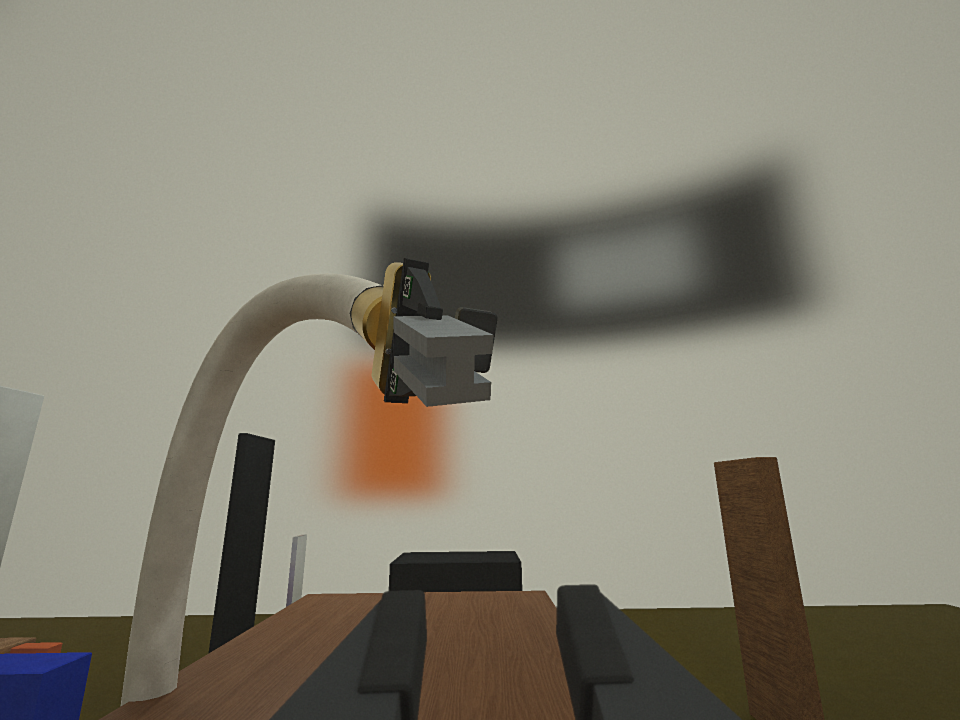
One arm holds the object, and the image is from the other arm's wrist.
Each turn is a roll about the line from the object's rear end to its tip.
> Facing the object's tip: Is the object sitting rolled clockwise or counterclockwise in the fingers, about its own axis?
counterclockwise
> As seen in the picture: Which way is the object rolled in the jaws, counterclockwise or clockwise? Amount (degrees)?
counterclockwise, 9°
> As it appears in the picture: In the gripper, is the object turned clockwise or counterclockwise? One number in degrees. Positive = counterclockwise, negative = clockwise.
9
